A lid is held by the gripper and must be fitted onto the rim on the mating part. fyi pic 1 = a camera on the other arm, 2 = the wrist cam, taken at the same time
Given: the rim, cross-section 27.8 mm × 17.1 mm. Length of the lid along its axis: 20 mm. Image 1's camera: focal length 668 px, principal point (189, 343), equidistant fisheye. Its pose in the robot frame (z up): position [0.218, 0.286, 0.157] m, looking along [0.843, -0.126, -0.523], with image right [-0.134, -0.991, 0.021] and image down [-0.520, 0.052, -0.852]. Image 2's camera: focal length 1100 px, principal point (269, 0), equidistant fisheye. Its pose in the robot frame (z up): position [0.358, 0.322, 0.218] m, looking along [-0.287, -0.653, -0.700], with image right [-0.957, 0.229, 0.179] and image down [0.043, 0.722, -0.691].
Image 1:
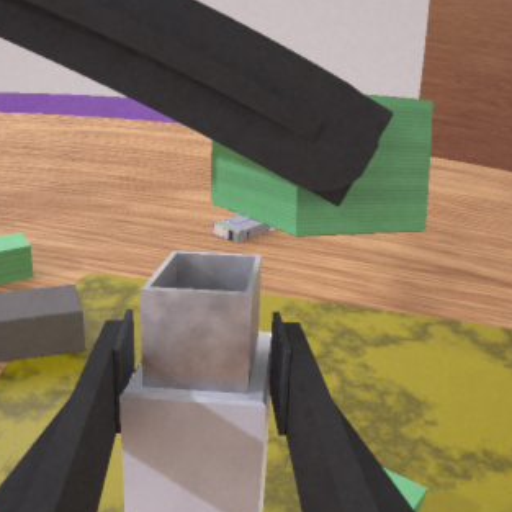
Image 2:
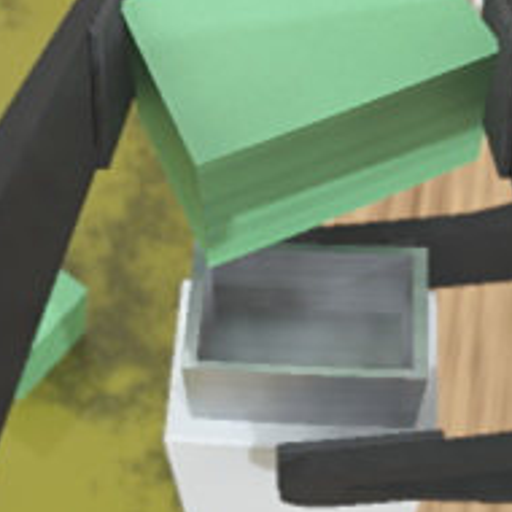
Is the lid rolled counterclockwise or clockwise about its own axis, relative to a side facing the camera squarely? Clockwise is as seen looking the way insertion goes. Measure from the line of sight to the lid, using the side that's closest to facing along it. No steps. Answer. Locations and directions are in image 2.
Counterclockwise
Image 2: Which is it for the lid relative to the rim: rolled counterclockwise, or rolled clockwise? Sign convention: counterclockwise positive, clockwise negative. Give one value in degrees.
+27
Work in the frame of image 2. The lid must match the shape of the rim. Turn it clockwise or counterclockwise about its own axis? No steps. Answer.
Clockwise
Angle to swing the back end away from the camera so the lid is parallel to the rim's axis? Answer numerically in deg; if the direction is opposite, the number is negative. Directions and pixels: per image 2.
+1
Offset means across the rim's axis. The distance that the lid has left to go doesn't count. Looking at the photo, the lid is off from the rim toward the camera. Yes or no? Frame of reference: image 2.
No
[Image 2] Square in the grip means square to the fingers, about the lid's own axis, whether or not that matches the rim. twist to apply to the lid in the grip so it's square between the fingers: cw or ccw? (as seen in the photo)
cw
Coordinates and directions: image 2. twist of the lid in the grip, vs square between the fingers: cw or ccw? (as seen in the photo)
ccw
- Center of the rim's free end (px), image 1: (207, 270)
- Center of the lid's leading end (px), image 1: (309, 215)
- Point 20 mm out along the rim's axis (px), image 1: (209, 153)
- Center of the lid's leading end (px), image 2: (305, 138)
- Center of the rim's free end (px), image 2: (307, 307)
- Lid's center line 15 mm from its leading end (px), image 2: (307, 57)
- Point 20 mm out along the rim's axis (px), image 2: (311, 217)
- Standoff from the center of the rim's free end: 10.0 mm
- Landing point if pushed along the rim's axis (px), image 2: (304, 185)
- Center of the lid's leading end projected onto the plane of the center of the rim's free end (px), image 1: (306, 273)
